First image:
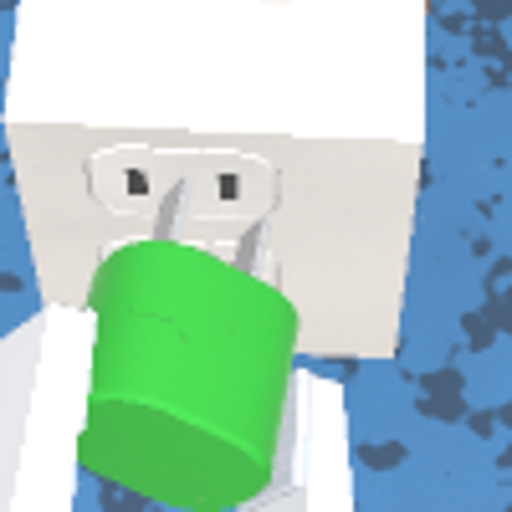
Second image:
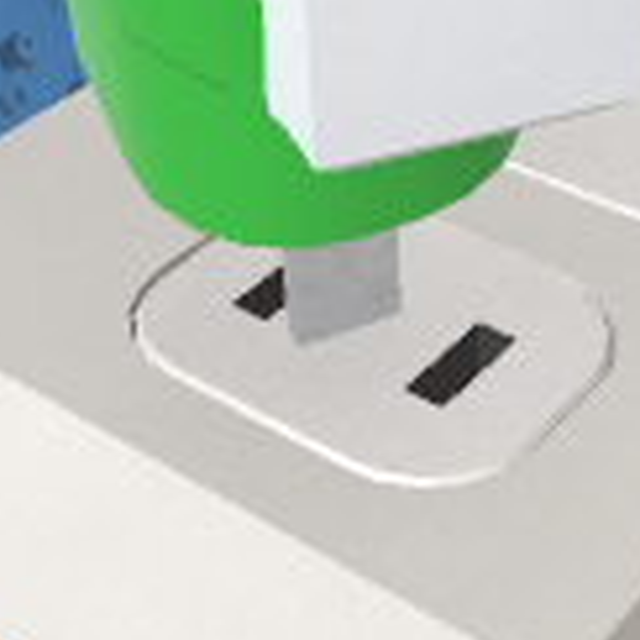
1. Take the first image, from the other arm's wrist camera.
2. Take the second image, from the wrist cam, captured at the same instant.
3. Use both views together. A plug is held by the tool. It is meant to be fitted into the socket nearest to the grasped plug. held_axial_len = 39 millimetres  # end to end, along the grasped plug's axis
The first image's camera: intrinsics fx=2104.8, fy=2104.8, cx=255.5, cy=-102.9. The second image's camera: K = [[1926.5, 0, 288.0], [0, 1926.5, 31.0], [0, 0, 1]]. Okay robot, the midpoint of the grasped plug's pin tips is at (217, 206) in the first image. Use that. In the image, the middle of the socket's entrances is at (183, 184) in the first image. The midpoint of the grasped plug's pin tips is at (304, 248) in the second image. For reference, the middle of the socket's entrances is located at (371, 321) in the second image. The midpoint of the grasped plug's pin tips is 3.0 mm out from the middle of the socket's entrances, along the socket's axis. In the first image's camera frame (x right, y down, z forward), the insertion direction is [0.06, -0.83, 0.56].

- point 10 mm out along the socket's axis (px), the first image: (177, 251)
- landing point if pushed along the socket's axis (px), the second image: (305, 288)
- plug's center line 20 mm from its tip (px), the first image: (190, 328)
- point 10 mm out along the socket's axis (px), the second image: (371, 179)
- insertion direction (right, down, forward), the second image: [0.03, 0.87, 0.50]
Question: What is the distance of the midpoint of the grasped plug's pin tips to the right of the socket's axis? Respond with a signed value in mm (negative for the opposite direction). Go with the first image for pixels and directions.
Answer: 5.0
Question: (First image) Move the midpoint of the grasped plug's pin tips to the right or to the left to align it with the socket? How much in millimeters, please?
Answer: left, 5.0 mm
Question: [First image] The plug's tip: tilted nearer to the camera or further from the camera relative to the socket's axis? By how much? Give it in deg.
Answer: further, 11°
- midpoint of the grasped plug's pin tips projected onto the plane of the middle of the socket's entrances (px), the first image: (219, 186)
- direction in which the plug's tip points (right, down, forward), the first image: [0.17, -0.70, 0.70]
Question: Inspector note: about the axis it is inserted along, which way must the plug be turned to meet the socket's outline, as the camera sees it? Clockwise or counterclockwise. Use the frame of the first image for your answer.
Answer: counterclockwise
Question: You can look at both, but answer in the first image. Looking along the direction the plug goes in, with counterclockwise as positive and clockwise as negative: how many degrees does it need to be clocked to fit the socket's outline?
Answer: 31°
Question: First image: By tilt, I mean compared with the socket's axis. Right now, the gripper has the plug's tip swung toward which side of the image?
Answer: Right
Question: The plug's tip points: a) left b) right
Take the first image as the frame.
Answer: b
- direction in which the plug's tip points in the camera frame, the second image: [0.06, 0.74, 0.67]
